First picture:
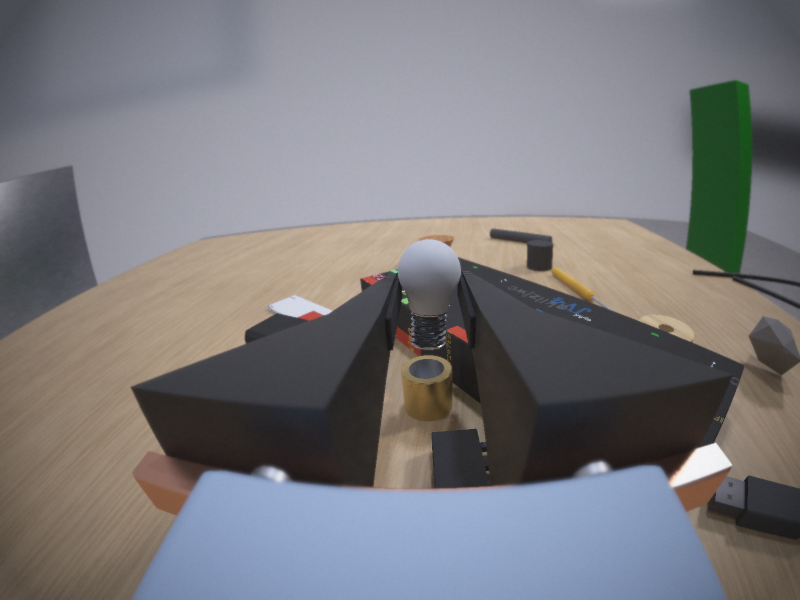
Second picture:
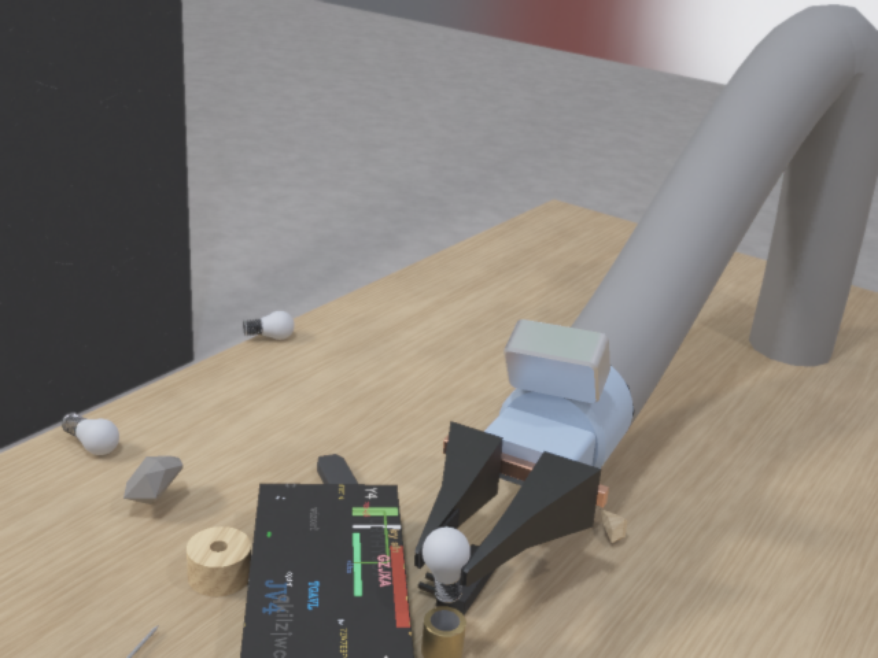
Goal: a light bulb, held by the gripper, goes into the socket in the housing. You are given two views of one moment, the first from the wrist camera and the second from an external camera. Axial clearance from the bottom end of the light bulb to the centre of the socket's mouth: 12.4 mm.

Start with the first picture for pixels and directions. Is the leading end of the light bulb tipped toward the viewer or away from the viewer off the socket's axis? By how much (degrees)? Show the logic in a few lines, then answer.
Leading end at (428, 343)
30 mm back along its center line: (429, 255)
If it were straight, that would be at (423, 258)
The difference has a component of 3.5 px away from the viewer
At about 0.86 px/mm, that's 3.5 / 0.86 = 4.1 mm
Its top leans asin(4.1 / 30) = 8° that way, so its leading end points toward the viewer
=> 8 degrees toward
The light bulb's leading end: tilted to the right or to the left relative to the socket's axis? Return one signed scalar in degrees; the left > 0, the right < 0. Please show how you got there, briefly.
Leading end at (428, 343)
30 mm back along its center line: (429, 255)
If it were straight, that would be at (423, 258)
The difference has a component of 6.3 px to the right
At about 3.21 px/mm, that's 6.3 / 3.21 = 2.0 mm
Its top leans asin(2.0 / 30) = 4° that way, so its leading end points to the left
=> +4
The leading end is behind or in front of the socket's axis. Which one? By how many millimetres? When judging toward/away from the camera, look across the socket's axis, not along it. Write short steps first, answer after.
The first picture: leading end at (428, 343), socket at (426, 368)
The second picture: leading end at (448, 593), socket at (445, 620)
Let g be the gap along the axis, d the offset away from the first picture's camera, and s the offset to the right in the first picture
s ≈ 1.3 mm
In the first picture it looks 8.3 mm out along the axis: 0.83 g + 0.56 d = 8.3
In the second picture it looks 11.7 mm out along the axis: 0.74 g - 0.63 d + 0.25 s = 11.7
Solving: g = 12.4 mm, d = -3.5 mm
=> 3.5 mm in front
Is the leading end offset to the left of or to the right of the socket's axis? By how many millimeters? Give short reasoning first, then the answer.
Leading end at (428, 343), socket at (426, 368)
Gap along the axis ≈ 12.4 mm
Pushed straight in, it lands at (430, 373)
Its miss has a component of 3.6 px to the right
Scale that way ≈ 2.77 px/mm
Offset = 3.6 / 2.77 = 1.3 mm
=> 1.3 mm right
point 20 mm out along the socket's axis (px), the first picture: (423, 319)
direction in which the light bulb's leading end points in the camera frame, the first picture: [0.01, 0.97, 0.26]
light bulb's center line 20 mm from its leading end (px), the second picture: (446, 560)
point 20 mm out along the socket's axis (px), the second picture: (449, 585)
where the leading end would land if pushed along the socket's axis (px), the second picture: (446, 614)
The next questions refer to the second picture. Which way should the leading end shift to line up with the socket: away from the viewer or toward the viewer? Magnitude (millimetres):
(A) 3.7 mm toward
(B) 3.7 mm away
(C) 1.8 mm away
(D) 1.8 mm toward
A
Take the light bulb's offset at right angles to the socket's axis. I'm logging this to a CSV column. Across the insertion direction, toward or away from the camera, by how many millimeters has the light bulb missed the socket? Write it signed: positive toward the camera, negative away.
-3.7
